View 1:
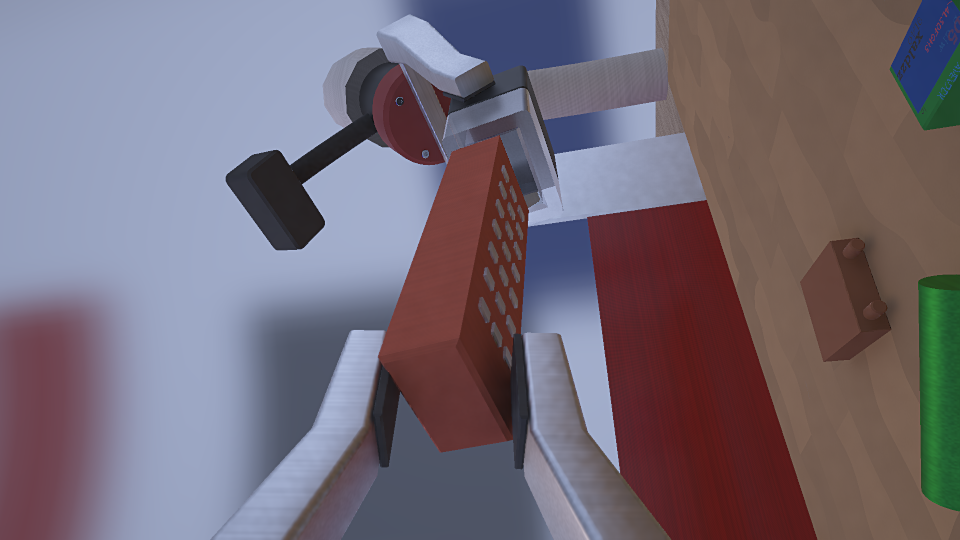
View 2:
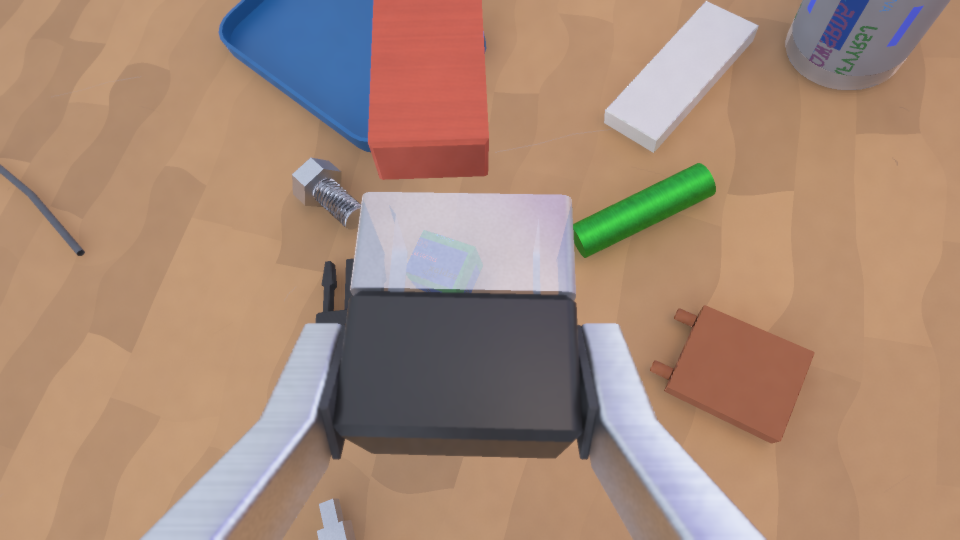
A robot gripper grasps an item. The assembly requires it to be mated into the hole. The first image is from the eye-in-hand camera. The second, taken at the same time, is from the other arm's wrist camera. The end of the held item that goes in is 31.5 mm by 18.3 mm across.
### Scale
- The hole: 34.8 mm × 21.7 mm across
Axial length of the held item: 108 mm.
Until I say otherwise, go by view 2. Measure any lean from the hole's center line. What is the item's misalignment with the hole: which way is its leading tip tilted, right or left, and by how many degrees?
Right, 4 degrees
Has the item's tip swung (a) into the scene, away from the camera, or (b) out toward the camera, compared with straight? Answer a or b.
a
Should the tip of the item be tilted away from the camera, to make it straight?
No
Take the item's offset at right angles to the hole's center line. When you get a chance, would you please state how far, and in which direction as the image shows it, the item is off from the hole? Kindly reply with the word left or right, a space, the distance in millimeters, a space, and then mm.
left 11.1 mm
